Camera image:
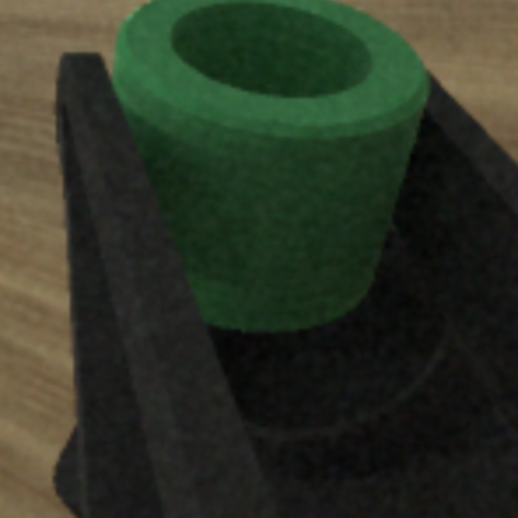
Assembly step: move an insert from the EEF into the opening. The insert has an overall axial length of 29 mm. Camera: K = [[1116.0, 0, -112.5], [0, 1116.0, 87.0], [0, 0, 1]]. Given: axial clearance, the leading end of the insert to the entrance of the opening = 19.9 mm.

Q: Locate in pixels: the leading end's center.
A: x=230, y=235
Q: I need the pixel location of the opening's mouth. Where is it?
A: x=307, y=317
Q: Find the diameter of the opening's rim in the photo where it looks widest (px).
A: 269 px
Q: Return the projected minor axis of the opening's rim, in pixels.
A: 201 px
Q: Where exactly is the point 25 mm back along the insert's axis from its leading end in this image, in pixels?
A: x=263, y=76
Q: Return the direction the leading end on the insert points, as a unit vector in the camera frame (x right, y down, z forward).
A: [0.00, 0.85, 0.52]
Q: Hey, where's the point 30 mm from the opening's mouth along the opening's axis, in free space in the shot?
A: x=226, y=171
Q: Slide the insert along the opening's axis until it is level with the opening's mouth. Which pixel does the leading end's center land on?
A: x=284, y=329
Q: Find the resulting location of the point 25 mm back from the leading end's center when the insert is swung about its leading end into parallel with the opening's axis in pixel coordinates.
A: x=153, y=102
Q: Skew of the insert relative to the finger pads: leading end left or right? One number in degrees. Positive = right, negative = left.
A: 0.0
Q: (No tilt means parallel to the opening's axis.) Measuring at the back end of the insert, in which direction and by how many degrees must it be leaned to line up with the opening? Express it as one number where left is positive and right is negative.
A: +31.3°
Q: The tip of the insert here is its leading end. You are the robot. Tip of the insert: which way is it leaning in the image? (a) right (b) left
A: b
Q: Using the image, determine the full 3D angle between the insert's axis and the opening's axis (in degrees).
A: 31.4°
